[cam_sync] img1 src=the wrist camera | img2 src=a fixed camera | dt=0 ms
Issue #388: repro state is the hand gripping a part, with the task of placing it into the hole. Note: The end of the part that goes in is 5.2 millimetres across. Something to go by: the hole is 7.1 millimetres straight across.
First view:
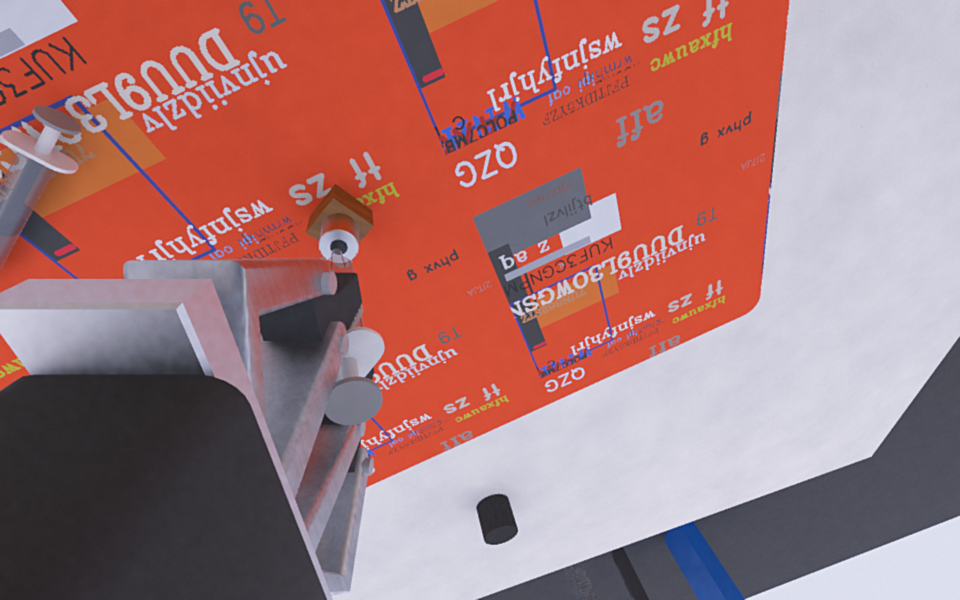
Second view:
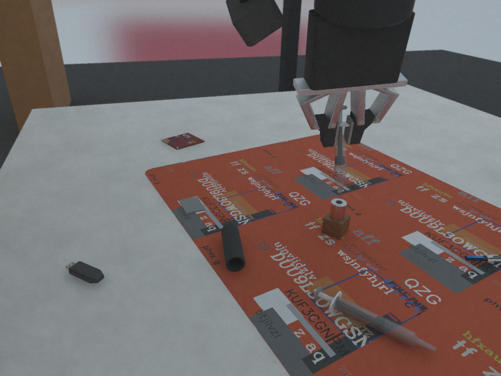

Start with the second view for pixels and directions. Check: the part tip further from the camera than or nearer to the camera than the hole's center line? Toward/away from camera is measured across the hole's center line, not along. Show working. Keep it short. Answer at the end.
The second view: leading end at [339, 197], hole at [339, 202]
The first view: leading end at [336, 253], hole at [338, 247]
Let g be the gap along the axis, d the offset away from the second view's camera, and s the offset to the right in the second view
s ≈ 0.2 mm
In the second view it looks 4.4 mm out along the axis: 0.87 g + 0.49 d = 4.4
In the first view it looks -0.7 mm across the axis (right is positive): 0.98 d - 0.17 s = -0.7
Solving: g = 5.4 mm, d = -0.7 mm
Answer: nearer
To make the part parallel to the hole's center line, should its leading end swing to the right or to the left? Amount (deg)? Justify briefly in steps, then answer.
Leading end at [339, 197]
50 mm back along its center line: [340, 150]
If it were straight, that would be at [346, 151]
The difference has a component of 6.9 px to the left
At about 1.09 px/mm, that's 6.9 / 1.09 = 6.3 mm
Its back end leans asin(6.3 / 50) = 7° that way, so its leading end points to the right
Answer: left, 7°
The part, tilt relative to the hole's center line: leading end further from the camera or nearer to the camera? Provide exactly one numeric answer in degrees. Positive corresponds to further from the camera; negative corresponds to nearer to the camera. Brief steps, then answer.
If it were straight, the part would be seen about 61° from end-on
It's seen about 64° from end-on
Its back end leans 64 - 61 = 3° further from the camera, so its leading end points nearer to the camera
Answer: -3
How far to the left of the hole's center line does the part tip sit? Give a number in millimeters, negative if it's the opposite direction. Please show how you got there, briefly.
Leading end at [339, 197], hole at [339, 202]
Gap along the axis ≈ 5.4 mm
Pushed straight in, it lands at [339, 202]
Its miss has a component of 0.2 px to the right
Scale that way ≈ 1.03 px/mm
Offset = 0.2 / 1.03 = 0.2 mm
Answer: -0.2
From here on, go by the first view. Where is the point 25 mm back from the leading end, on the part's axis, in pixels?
[339, 279]
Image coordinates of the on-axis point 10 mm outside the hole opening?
[338, 258]
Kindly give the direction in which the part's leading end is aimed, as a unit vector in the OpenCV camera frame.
[-0.33, -0.46, 0.82]
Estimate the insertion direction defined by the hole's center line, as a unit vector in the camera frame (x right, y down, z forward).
[-0.24, -0.56, 0.79]
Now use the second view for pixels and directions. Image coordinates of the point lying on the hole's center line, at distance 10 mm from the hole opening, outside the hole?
[340, 193]
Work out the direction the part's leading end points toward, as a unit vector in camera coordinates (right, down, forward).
[0.09, 0.92, 0.39]
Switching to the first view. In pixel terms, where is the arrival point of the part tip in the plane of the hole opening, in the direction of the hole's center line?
[337, 247]
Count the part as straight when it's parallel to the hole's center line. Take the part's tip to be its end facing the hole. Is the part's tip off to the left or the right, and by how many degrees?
The left, 4°
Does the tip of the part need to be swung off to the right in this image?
Yes.
